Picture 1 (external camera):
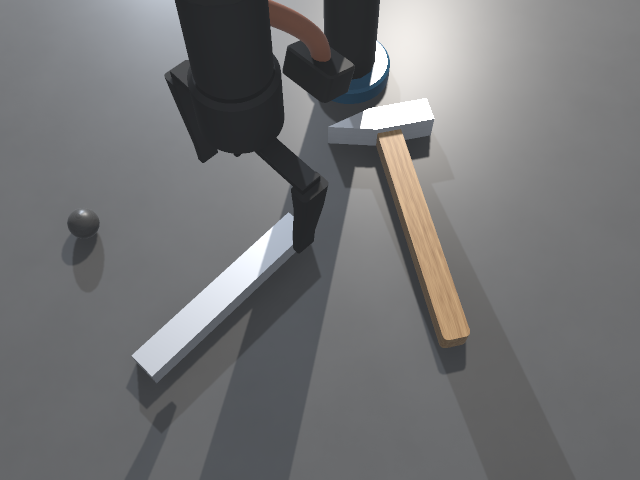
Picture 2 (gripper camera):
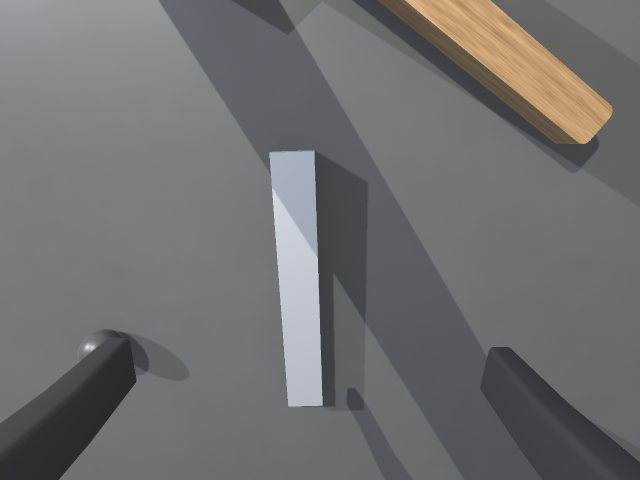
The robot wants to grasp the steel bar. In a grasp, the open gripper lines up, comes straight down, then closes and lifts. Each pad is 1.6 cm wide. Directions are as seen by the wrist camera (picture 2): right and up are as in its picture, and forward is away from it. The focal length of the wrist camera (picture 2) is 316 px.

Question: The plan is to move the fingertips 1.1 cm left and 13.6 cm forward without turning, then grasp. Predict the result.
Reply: It's held firmly, and lifts cleanly.

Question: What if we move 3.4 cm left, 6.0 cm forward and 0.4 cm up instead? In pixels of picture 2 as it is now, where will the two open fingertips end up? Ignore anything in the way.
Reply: (137, 305) and (353, 310)
